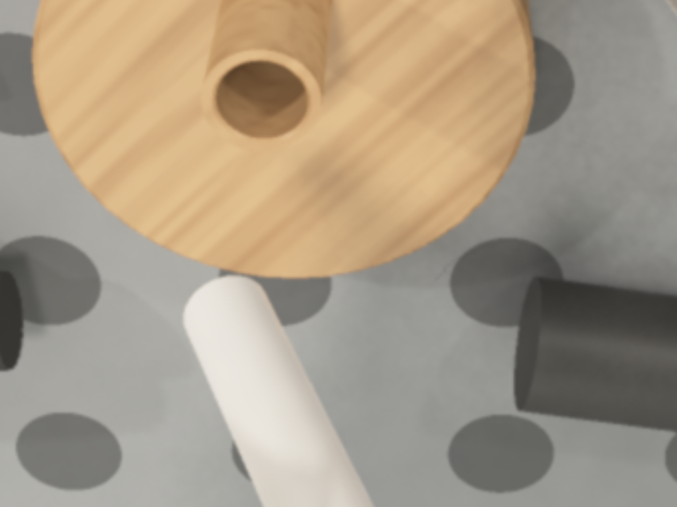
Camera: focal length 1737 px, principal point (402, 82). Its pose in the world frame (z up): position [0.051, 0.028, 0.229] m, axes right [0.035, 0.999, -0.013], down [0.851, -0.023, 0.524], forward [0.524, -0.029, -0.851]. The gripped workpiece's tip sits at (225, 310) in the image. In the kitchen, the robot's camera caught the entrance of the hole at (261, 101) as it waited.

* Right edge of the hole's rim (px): (307, 108)
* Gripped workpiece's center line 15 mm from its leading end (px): (270, 405)
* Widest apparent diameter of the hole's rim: 93 px
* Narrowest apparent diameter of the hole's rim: 77 px
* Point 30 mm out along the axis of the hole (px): (239, 249)
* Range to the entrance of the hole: 21.5 cm
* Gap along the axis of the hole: 43 mm
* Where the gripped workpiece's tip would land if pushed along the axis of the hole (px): (260, 87)
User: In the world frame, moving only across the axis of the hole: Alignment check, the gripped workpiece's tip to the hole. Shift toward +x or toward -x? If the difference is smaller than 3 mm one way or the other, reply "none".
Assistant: none
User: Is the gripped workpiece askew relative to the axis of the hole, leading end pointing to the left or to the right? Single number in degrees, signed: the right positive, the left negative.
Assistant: -22
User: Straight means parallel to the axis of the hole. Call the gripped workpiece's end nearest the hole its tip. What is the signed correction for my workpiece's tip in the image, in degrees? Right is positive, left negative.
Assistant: 22°
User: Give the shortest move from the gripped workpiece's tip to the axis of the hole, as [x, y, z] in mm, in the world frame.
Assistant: [2.1, 0.0, 0.0]
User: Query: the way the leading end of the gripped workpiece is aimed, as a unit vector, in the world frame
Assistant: [-0.02, -0.38, -0.93]
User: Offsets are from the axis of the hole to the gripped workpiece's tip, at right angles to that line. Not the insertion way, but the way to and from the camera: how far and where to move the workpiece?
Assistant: 2 mm farther from the camera
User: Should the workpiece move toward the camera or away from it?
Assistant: away
